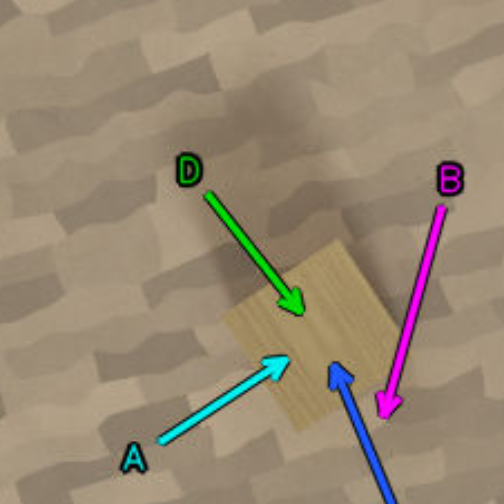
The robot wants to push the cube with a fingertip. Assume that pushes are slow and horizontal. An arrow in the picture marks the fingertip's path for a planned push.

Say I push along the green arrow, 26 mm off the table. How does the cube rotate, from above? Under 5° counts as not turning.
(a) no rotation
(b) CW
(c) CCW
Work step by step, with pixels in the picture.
The push goes from [208, 195] to [299, 310].
In the picture, it goes mostly down.
The center of mass is at [321, 335].
The push's line passes through the center of mass.
Pushing down, through the center of mass, slides it with almost no turn.
Answer: a
